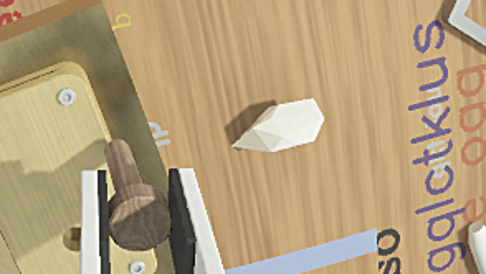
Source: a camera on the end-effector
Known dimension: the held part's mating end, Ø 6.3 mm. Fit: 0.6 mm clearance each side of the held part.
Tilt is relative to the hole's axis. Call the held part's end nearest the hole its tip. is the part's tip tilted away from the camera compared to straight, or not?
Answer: no
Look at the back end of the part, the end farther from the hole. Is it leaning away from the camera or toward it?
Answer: Away
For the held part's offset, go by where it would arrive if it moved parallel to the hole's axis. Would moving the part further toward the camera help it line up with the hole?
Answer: No
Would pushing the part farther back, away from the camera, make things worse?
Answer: No
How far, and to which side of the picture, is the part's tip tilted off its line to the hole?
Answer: 4° to the left
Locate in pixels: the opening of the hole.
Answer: (76, 239)
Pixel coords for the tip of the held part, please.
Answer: (116, 151)
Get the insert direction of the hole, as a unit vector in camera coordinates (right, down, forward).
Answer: [-0.05, -0.25, 0.97]
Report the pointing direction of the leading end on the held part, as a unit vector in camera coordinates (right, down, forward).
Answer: [-0.12, -0.34, 0.93]
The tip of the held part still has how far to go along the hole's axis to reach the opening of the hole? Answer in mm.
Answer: 5 mm
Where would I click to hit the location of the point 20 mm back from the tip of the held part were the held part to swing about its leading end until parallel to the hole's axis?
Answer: (123, 181)
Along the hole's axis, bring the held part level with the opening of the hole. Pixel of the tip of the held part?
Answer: (115, 143)
